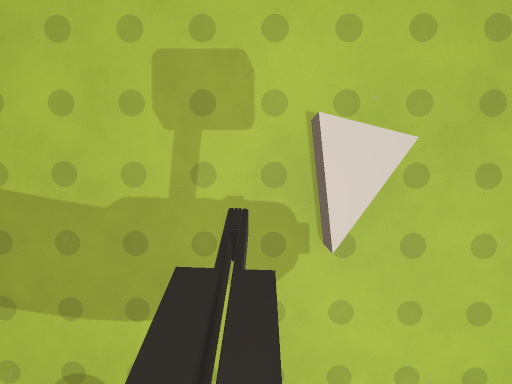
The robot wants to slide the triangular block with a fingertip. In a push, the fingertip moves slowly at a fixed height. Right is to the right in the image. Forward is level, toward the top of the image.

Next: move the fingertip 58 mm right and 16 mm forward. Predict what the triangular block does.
It slides, and turns counterclockwise by about 20° (seen from above).

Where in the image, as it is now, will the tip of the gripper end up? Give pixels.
[350, 192]

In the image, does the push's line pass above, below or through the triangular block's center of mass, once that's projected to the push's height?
Below it
